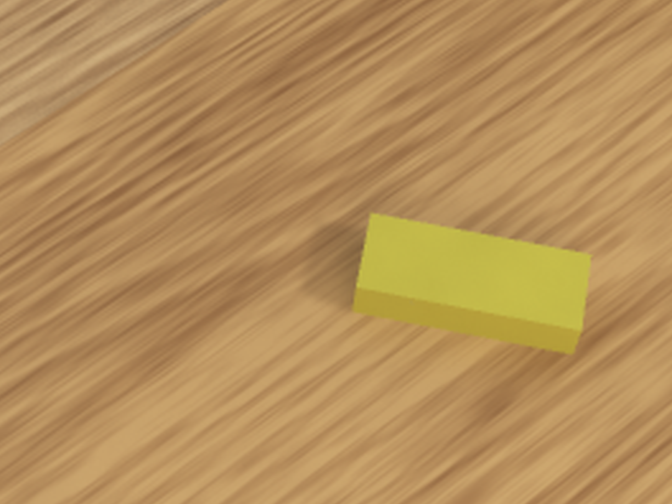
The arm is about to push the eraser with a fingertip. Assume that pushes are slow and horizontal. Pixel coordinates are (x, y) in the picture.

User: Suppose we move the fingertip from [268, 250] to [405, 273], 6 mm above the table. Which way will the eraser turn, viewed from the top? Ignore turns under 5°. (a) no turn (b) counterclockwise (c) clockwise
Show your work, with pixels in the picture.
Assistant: In the picture, it goes mostly right.
The center of mass is at [471, 283].
The push's line passes through the center of mass.
Pushing right, through the center of mass, slides it with almost no turn.
Answer: a
